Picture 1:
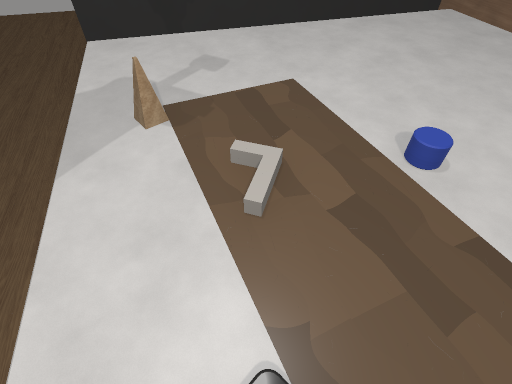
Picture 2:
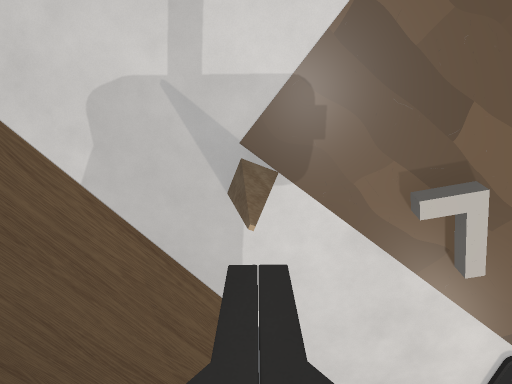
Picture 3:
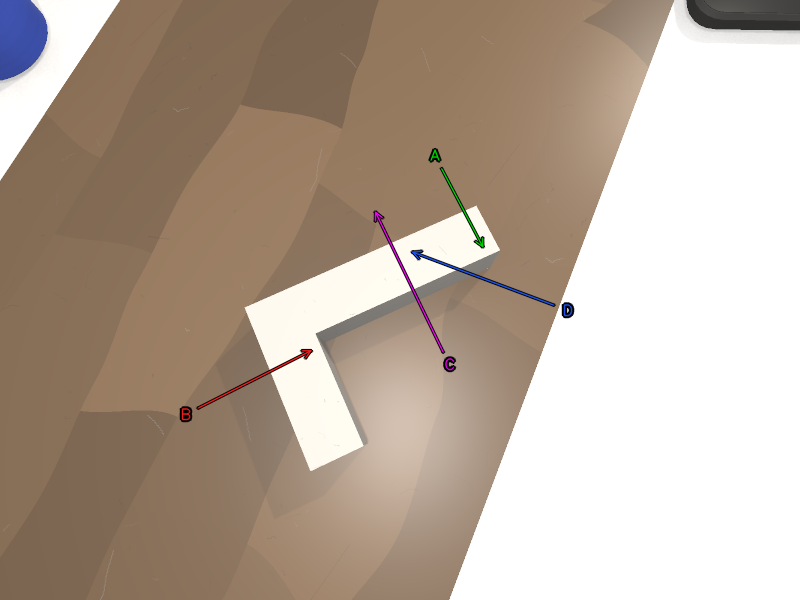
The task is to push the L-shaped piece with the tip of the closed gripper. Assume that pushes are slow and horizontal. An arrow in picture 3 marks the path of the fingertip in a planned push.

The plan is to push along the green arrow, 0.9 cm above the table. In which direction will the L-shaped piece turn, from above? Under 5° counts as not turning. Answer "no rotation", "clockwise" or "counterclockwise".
clockwise
